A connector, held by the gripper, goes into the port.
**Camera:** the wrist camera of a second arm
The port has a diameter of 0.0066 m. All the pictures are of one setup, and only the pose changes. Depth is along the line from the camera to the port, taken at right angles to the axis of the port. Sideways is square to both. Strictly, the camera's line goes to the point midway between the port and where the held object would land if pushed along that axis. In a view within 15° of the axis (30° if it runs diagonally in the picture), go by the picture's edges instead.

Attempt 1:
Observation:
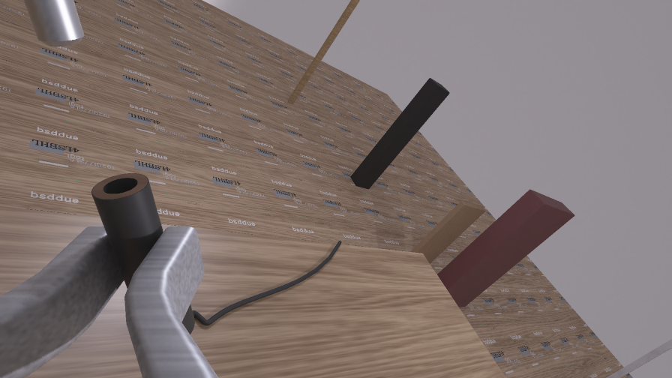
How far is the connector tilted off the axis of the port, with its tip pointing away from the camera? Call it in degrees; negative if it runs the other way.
+2
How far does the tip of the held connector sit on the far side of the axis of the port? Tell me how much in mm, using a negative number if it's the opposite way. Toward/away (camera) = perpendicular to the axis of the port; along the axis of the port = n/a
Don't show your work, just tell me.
-4

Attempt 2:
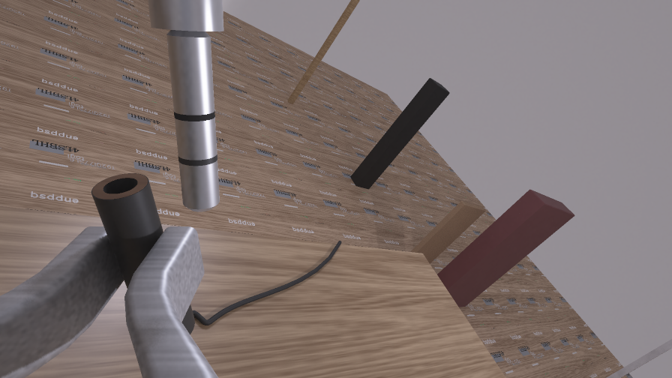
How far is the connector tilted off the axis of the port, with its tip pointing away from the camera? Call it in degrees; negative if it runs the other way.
-5
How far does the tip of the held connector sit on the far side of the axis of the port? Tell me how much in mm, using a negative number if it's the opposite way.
-19

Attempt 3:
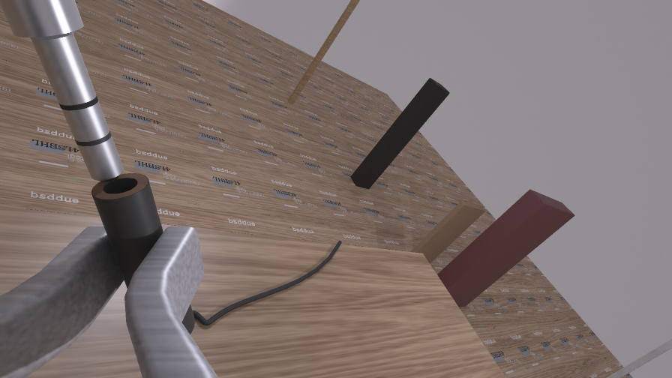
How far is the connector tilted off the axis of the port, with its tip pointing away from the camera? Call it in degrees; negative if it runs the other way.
+3
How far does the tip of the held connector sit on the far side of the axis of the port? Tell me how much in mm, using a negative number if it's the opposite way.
+5

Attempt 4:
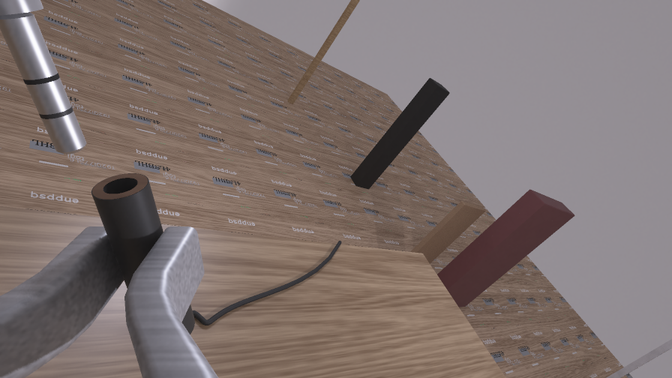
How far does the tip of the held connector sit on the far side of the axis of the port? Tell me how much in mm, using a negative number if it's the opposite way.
+21
